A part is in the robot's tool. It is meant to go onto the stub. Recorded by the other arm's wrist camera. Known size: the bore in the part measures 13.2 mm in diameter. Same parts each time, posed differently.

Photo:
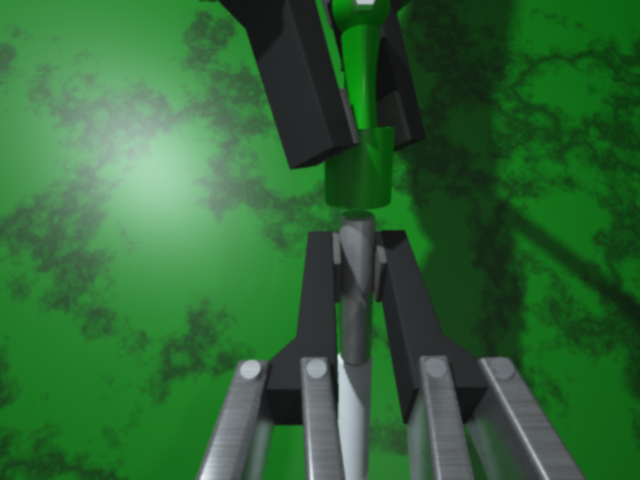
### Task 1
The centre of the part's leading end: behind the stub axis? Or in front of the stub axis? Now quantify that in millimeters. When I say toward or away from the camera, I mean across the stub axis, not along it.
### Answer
0 mm
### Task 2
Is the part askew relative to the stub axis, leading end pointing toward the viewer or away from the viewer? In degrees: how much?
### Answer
0°
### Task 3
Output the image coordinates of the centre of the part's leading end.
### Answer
[357, 201]
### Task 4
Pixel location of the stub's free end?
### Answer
[357, 213]
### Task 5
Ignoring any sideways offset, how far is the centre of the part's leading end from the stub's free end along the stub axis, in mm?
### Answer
4 mm

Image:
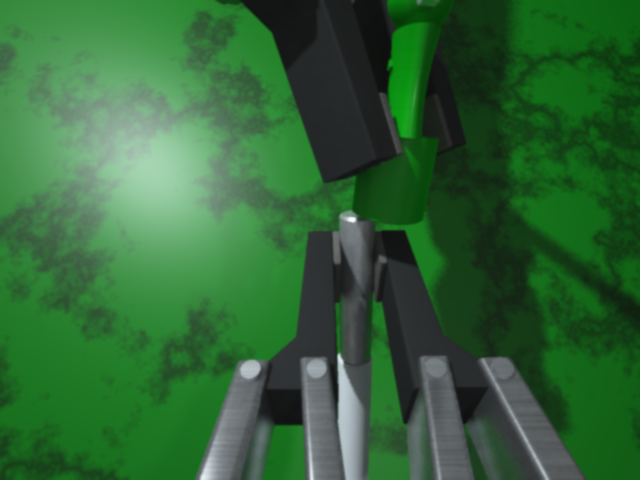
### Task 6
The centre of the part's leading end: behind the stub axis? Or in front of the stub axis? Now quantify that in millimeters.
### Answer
in front, 8 mm
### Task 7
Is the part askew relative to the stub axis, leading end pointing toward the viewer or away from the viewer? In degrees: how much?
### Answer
0°
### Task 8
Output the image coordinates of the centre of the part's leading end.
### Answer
[386, 213]
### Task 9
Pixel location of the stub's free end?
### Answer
[357, 213]
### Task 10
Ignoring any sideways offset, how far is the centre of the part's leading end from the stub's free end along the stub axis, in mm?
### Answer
2 mm

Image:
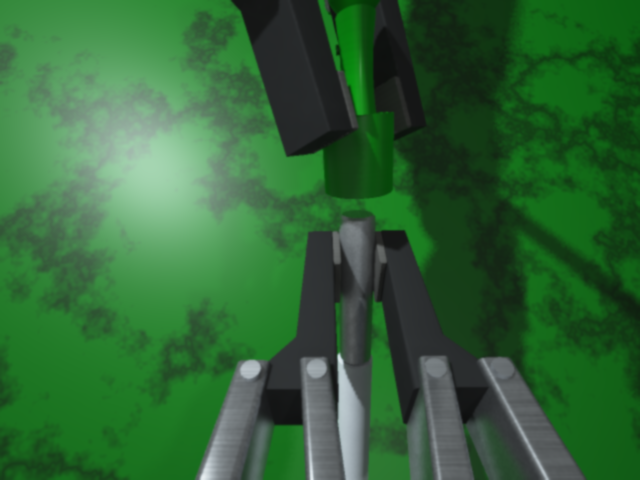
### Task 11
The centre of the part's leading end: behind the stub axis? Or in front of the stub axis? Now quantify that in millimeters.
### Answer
in front, 2 mm
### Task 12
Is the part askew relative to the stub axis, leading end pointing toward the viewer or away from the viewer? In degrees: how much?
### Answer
away, 2°
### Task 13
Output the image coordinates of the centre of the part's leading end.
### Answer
[358, 190]
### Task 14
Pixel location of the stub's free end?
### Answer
[357, 213]
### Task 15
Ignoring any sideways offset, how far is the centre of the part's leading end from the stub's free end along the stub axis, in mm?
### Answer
8 mm

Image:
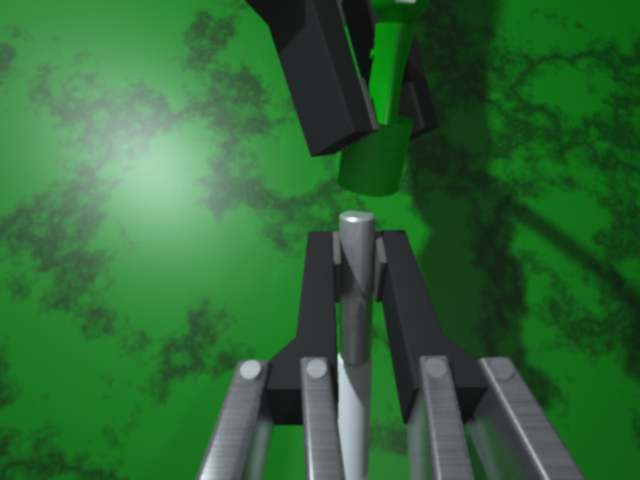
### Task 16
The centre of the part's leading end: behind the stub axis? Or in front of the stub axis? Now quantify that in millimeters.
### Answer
behind, 10 mm
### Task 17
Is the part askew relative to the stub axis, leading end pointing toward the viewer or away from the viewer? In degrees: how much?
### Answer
away, 10°
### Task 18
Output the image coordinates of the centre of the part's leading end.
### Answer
[367, 185]
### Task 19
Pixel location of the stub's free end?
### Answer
[357, 213]
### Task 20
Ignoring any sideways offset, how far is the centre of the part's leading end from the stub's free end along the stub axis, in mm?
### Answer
8 mm

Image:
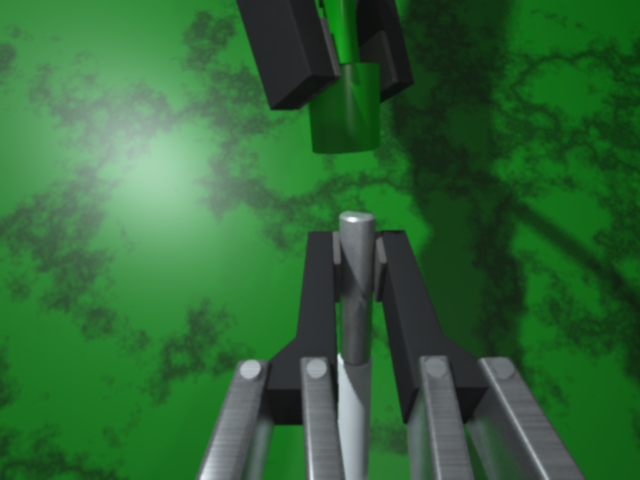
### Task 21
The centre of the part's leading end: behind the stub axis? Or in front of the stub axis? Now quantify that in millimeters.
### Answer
behind, 1 mm
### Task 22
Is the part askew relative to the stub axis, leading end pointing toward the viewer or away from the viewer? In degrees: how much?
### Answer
away, 1°
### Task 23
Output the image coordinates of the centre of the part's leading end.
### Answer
[346, 149]
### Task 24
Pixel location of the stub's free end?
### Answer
[357, 213]
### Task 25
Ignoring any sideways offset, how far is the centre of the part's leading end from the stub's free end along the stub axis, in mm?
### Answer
21 mm

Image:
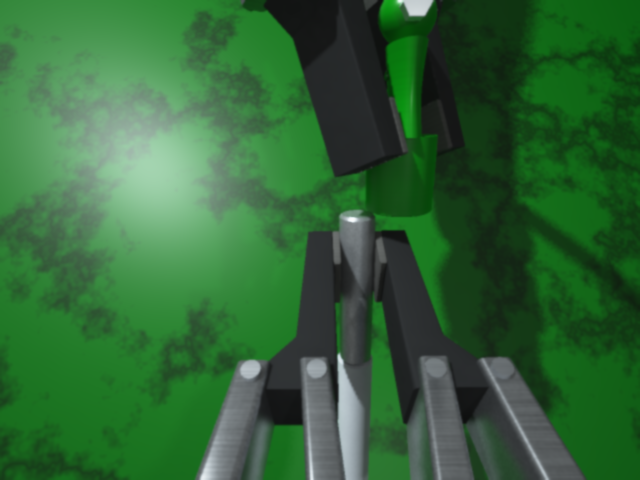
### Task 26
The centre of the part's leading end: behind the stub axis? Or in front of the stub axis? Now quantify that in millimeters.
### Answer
behind, 3 mm
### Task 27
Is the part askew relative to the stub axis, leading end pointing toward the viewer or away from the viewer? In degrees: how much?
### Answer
0°
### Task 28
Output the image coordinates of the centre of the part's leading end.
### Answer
[397, 208]
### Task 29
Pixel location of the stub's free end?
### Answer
[357, 213]
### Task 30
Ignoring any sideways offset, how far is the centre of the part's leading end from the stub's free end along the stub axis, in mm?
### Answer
2 mm

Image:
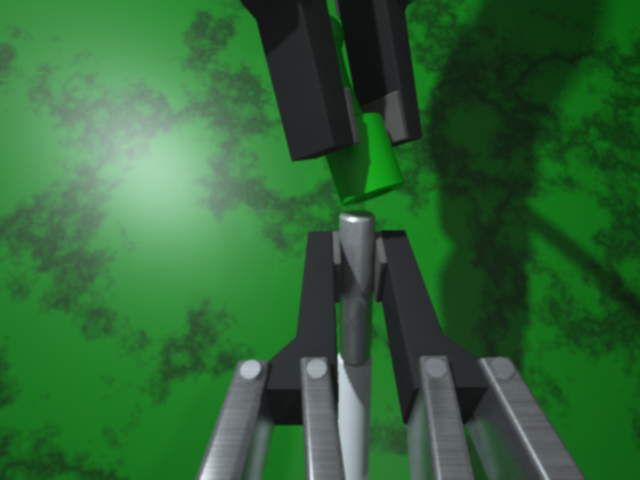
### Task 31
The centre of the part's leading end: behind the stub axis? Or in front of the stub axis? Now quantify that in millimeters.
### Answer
behind, 1 mm
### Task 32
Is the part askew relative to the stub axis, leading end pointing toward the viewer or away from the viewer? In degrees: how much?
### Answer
toward, 19°
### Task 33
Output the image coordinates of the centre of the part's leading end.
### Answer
[372, 195]
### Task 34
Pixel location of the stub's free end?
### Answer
[357, 213]
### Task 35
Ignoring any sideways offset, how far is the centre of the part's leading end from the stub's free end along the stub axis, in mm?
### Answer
6 mm

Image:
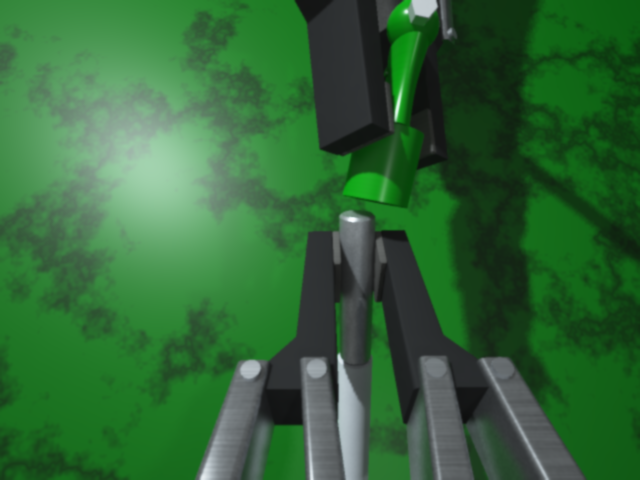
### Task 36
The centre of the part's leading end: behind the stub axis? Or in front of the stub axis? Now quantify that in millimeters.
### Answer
behind, 1 mm
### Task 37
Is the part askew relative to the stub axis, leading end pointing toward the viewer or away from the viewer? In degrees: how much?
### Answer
toward, 14°
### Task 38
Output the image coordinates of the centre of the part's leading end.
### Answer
[374, 202]
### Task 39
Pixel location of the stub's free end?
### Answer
[357, 213]
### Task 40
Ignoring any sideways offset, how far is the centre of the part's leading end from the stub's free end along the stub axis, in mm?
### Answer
4 mm
